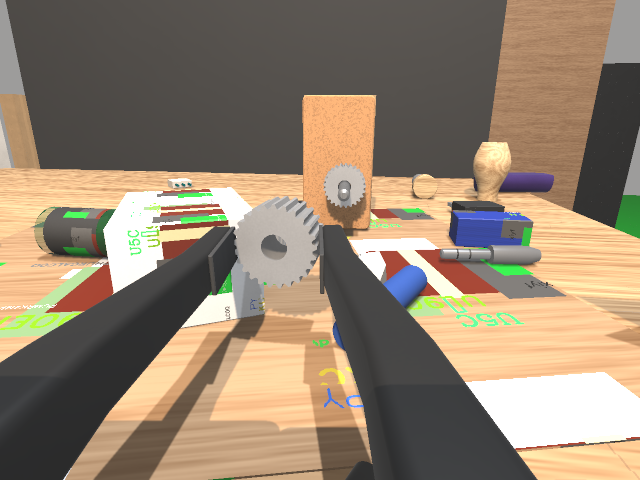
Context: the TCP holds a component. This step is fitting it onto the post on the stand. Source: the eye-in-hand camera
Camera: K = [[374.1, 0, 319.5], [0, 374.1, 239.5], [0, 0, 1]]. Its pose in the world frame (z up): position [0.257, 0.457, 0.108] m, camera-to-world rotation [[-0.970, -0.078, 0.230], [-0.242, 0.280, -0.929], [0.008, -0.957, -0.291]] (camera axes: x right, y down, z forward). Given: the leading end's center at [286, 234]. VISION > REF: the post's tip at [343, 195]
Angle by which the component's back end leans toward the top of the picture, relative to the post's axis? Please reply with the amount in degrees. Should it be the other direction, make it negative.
1
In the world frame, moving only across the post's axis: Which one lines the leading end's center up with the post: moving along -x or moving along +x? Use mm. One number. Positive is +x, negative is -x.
-20.9
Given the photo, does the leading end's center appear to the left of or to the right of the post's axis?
Left
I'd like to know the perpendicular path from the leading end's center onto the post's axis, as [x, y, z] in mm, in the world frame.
[-20.9, -3.6, -0.4]
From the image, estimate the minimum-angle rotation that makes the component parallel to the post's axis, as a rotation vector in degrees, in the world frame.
[-1, 0, 5]
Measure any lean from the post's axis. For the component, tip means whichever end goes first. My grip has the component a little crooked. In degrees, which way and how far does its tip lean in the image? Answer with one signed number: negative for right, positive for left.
-5°
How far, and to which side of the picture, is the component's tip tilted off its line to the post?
5° to the right
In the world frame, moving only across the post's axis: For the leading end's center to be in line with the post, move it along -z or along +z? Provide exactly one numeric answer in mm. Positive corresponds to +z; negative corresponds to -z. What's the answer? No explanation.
-0.4
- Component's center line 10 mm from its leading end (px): [280, 241]
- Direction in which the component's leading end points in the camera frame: [0.16, -0.27, 0.95]
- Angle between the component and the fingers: 10°
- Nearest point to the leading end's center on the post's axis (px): [340, 236]
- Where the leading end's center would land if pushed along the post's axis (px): [310, 194]
